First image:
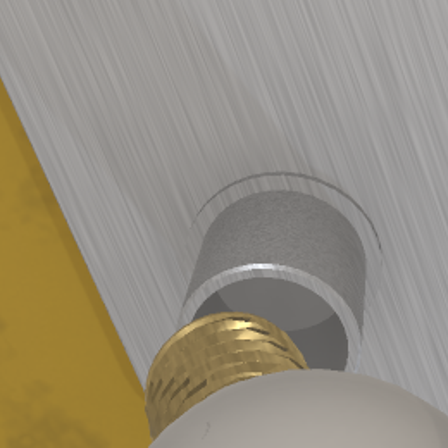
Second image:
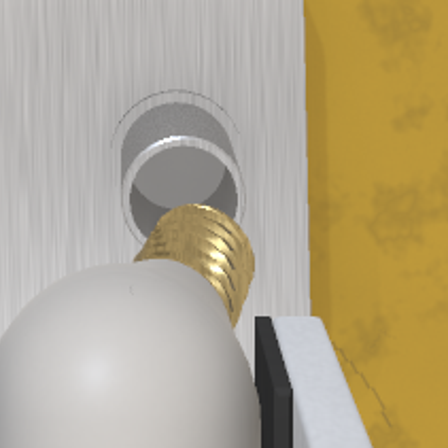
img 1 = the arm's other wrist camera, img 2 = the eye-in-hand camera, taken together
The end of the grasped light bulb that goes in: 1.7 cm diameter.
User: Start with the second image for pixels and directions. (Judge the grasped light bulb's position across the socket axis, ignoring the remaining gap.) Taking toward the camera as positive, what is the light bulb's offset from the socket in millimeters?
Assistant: -4.0 mm
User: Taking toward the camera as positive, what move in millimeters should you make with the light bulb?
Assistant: 4.0 mm
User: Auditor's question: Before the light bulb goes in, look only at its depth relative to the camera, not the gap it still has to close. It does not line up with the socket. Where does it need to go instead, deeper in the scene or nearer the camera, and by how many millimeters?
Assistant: Nearer the camera, 4.0 mm
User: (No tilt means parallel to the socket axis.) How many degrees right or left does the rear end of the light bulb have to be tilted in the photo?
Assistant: 21° right.
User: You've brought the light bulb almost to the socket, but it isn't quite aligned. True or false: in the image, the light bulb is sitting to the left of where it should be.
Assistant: False
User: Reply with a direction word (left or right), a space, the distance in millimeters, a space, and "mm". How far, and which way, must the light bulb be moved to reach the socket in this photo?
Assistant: left 1.6 mm
